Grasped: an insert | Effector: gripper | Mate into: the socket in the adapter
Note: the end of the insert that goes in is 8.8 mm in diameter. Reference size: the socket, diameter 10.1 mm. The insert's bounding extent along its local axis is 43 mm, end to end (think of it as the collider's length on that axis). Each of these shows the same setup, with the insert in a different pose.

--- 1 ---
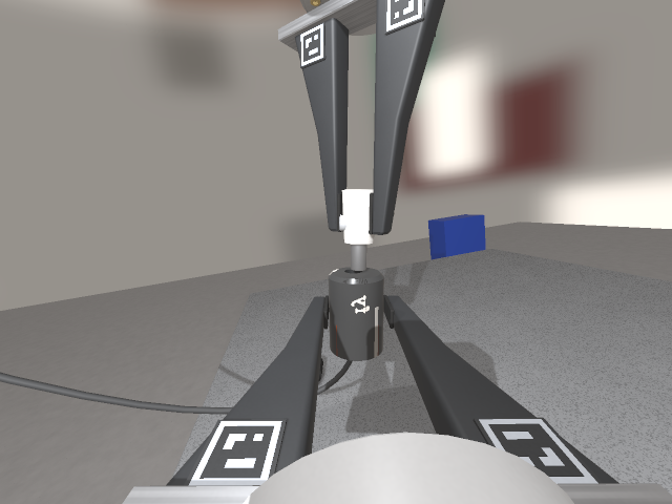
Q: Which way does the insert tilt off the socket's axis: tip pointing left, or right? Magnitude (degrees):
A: left, 1°
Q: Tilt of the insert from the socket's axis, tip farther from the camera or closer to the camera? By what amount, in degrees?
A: 0°

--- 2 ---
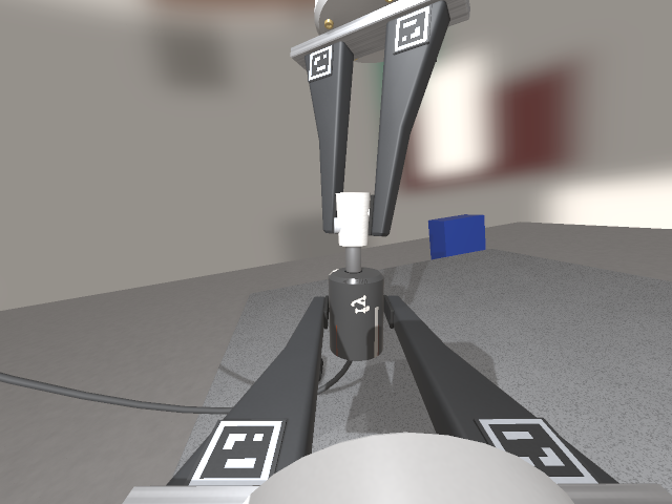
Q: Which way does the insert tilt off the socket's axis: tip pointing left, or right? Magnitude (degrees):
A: 0°
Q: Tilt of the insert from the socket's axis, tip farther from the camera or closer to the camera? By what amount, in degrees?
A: 0°

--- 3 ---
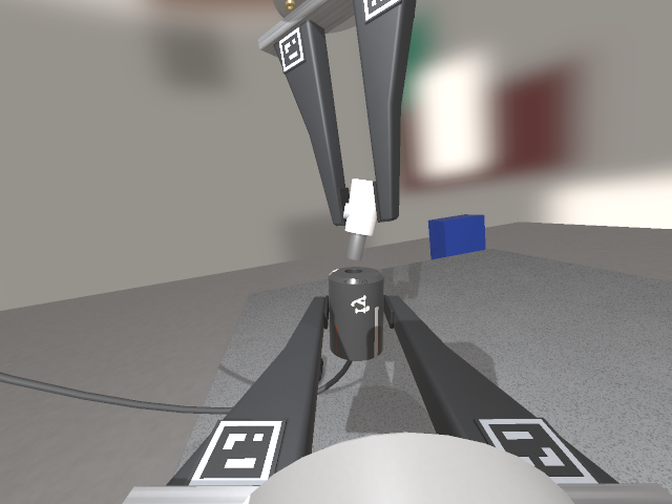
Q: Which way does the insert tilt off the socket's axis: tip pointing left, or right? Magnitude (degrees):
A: left, 11°
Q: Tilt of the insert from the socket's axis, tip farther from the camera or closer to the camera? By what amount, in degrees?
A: closer, 1°

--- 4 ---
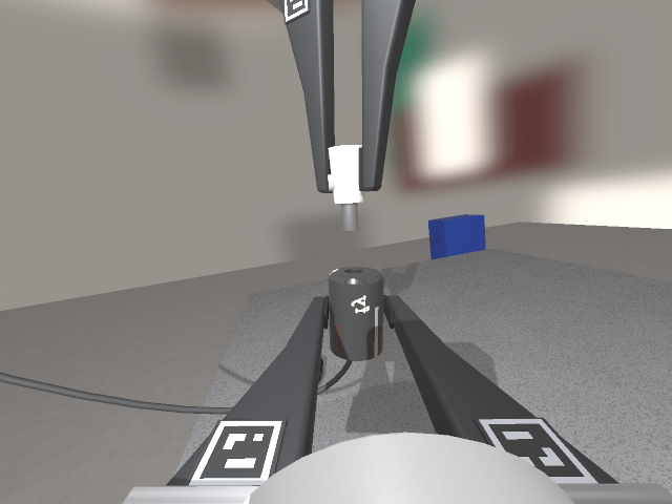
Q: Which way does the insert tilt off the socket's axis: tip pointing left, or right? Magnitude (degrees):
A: right, 3°
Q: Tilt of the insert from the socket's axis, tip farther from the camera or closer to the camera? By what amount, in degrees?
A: farther, 4°
